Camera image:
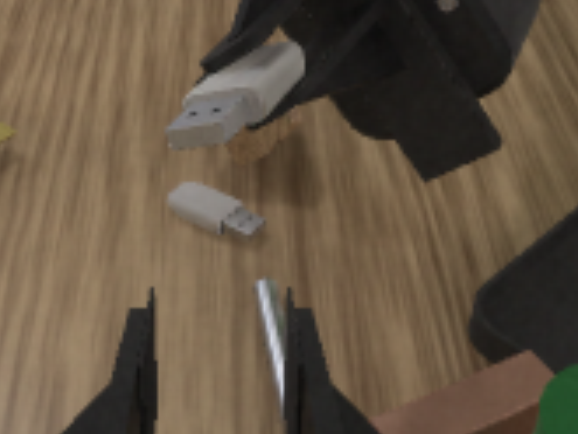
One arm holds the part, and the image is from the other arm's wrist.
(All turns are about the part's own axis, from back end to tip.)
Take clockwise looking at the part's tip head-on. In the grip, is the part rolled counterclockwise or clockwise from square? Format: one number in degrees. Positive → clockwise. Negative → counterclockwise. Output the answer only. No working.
18

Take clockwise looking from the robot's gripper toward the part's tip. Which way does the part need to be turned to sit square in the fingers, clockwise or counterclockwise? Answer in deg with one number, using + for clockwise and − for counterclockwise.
18

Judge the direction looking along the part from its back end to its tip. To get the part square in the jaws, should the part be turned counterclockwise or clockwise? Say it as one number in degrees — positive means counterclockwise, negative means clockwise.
-18

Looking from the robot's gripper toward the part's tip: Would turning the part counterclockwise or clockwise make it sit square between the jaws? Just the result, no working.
Clockwise
